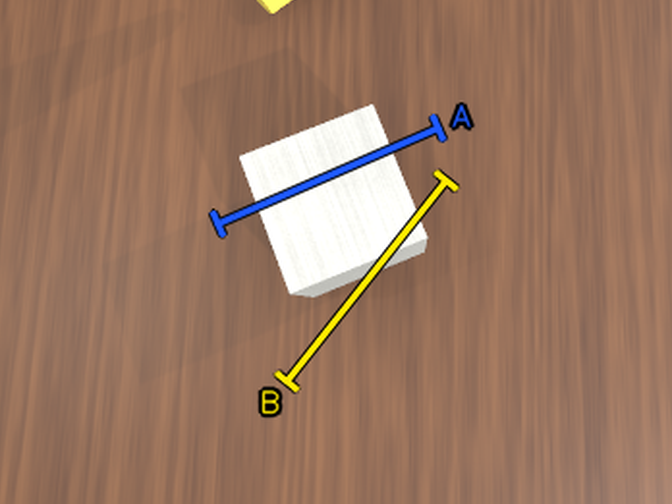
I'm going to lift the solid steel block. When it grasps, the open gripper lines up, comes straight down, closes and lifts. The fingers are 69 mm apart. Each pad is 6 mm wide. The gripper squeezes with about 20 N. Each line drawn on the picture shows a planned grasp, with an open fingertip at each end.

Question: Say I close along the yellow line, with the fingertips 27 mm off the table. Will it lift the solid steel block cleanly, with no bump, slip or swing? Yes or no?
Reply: No
